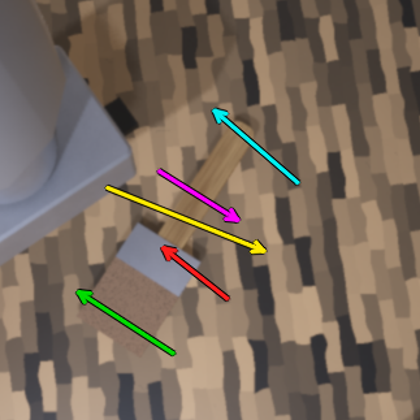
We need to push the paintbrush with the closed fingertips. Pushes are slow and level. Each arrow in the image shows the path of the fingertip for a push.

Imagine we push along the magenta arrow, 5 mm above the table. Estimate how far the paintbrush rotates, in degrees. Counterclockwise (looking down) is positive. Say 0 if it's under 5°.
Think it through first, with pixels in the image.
The push goes from (159, 171) to (237, 219).
In the image, it goes mostly right.
The center of mass is at (165, 250).
The push's line passes above the center of mass.
Pushing right, above the center of mass, turns it clockwise.
Answer: -31
